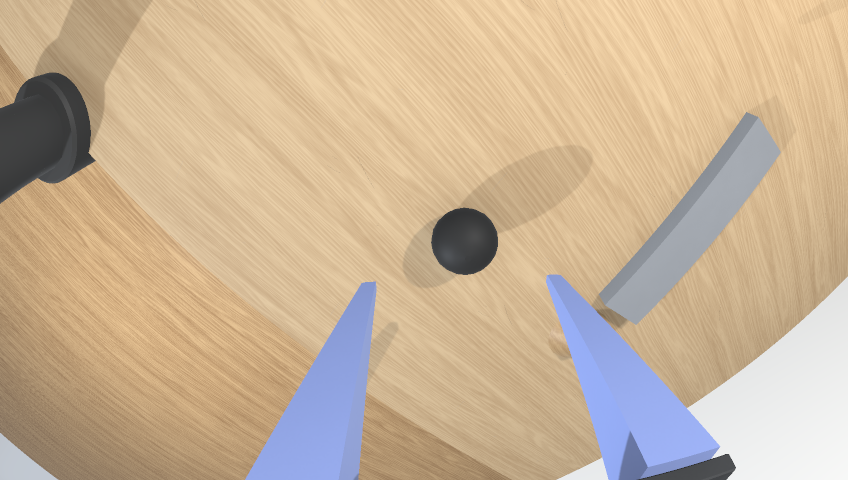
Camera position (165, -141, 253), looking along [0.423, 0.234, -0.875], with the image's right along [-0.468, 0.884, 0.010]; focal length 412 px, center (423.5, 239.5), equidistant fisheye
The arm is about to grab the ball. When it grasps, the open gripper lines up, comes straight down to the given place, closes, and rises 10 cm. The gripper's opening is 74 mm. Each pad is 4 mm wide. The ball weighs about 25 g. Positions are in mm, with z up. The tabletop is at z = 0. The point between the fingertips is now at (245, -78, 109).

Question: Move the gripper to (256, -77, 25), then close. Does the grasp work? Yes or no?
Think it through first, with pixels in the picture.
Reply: Open fingertips: (383, 219) and (503, 215)
Their height above the table: 25 mm
Way in: clear.
The fingers overlap it by 10 mm from their tips.
They only catch its edge, so the first finger pushes it aside.
Answer: No
